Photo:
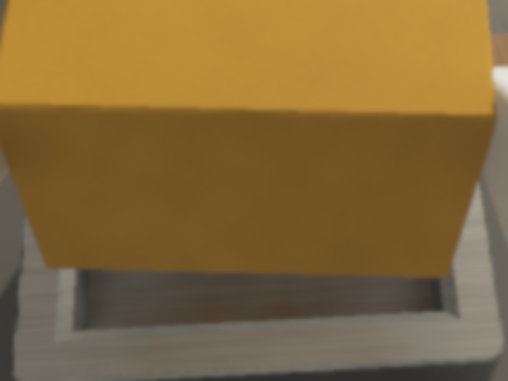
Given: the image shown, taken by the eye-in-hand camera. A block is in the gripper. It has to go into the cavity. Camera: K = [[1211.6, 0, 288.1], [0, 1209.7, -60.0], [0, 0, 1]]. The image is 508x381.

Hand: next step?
Tilt the block's back end 2° left, pivoting on its bottom. Roll it 4° counterclockwise, as seen from its back end. Then slide it straight in.
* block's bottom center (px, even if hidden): (249, 208)
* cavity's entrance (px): (255, 251)
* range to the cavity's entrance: 18.9 cm
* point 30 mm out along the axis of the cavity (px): (246, 167)
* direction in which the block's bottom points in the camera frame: [-0.02, 0.60, 0.80]
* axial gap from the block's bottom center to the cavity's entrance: 16.0 mm
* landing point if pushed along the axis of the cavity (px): (254, 250)
